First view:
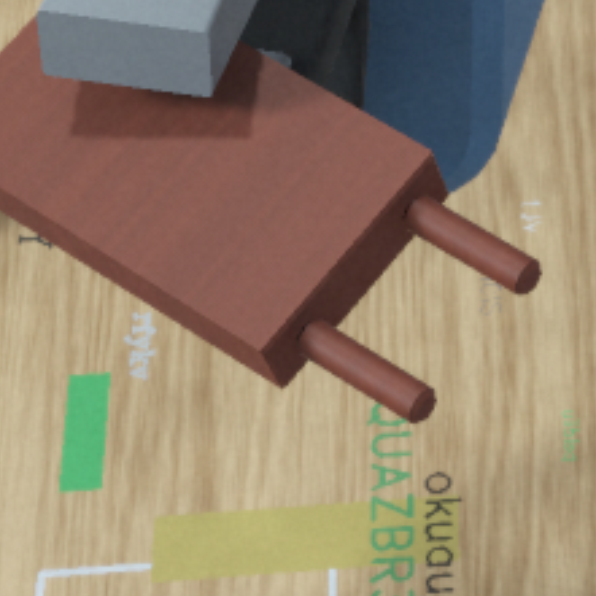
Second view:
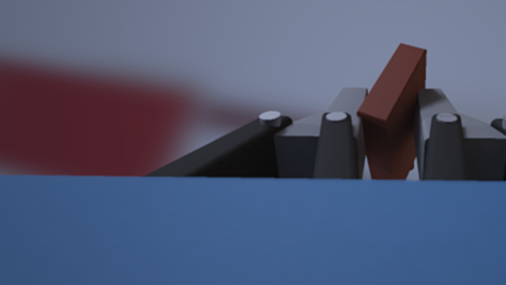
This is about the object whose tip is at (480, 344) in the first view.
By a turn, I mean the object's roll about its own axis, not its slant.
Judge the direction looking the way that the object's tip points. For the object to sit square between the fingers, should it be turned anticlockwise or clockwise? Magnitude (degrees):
Anticlockwise, 24 degrees
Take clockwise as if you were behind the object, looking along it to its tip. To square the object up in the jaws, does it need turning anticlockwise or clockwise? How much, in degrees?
Anticlockwise, 24 degrees
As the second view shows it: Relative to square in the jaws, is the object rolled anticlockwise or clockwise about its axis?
Clockwise
